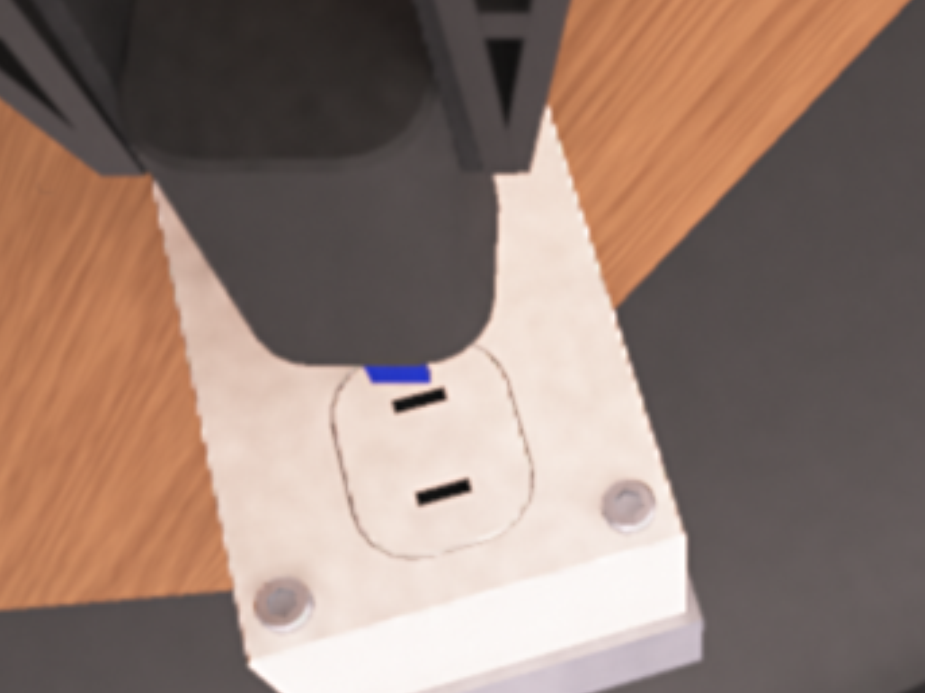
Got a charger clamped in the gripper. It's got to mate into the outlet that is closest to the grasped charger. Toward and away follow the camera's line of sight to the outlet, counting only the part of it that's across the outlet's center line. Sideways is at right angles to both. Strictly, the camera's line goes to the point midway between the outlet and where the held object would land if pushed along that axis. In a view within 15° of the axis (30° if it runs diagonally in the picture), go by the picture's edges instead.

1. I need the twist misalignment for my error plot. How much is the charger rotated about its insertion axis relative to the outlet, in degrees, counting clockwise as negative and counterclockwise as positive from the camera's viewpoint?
-16°
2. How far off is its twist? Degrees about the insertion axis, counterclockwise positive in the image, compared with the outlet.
-16
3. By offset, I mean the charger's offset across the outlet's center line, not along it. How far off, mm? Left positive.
-2.5 mm
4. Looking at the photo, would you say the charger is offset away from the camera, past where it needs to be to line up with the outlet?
Yes
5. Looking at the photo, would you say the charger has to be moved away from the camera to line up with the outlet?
No
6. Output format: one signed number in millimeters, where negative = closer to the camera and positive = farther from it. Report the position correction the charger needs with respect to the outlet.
-3.8
